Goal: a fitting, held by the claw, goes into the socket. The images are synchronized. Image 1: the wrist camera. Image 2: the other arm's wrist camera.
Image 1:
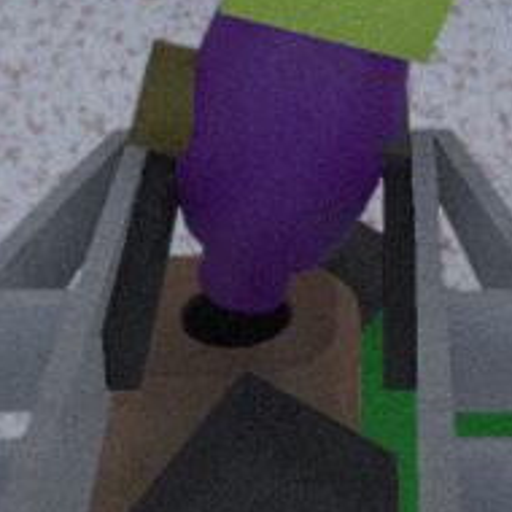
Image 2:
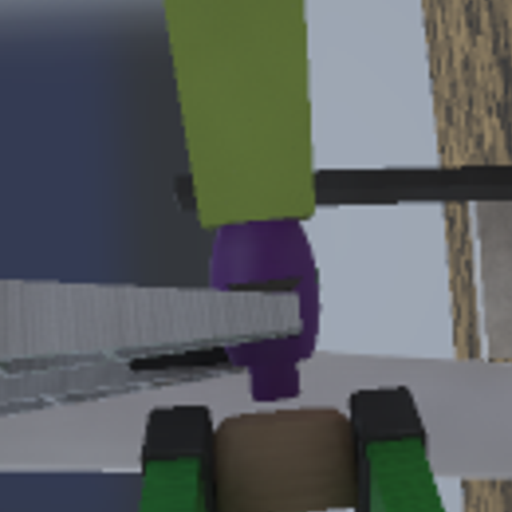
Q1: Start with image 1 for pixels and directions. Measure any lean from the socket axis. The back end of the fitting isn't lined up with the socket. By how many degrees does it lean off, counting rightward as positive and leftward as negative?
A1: +16°
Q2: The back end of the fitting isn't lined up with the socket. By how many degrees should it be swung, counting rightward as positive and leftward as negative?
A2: -16°
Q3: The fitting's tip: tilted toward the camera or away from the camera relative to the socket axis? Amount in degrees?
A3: Away, 3 degrees
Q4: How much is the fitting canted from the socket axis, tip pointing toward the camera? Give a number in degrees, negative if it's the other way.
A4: -3
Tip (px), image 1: [241, 284]
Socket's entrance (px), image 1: [236, 314]
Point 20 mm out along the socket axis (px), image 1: [226, 108]
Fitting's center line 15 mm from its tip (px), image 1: [284, 136]
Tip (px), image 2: [276, 397]
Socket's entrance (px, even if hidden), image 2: [278, 416]
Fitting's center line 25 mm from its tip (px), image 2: [260, 245]
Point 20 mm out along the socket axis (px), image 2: [268, 298]
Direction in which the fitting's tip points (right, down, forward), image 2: [0.10, 0.99, -0.04]
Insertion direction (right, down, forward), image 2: [0.07, 0.95, -0.31]
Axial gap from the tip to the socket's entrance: 3.1 mm
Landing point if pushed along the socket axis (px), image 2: [277, 416]
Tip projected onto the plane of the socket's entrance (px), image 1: [242, 315]
